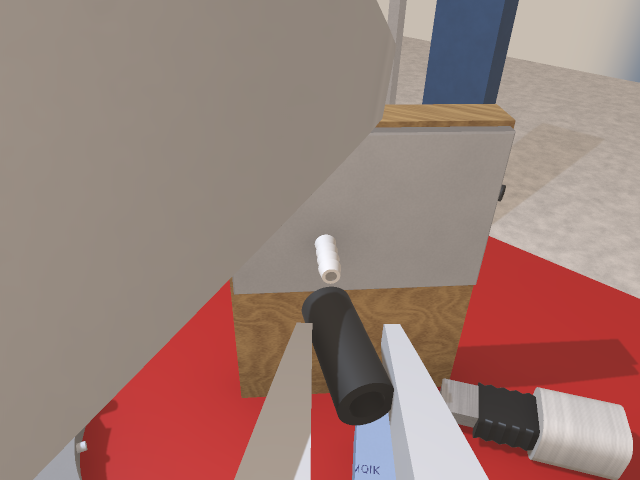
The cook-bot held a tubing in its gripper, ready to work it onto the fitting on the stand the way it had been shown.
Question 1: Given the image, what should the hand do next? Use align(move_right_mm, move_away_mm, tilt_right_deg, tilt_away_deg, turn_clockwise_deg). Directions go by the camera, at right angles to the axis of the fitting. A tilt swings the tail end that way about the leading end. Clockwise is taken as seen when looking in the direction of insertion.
align(2.9, 12.2, -10, -1, 0)

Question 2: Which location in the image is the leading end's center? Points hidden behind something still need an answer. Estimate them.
(325,305)

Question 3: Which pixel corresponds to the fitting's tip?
(331,276)

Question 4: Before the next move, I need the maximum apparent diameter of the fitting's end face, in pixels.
18

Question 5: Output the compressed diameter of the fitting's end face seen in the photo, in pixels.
14

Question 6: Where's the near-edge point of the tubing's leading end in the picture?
(322,287)

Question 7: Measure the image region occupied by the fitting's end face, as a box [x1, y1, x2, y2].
[322, 269, 340, 283]

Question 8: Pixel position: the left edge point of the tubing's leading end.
(301,312)

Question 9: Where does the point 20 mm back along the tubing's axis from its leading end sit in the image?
(349,361)

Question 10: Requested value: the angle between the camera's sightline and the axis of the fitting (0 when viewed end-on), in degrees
39

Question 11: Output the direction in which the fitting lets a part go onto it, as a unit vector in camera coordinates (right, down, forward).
[-0.09, -0.56, 0.82]

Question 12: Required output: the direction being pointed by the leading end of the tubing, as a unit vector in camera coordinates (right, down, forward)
[-0.26, -0.54, 0.80]

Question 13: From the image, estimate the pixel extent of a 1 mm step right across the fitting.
3.1

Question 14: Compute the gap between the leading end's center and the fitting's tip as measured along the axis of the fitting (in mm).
27.0

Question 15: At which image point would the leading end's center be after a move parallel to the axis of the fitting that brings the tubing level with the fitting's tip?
(317,247)
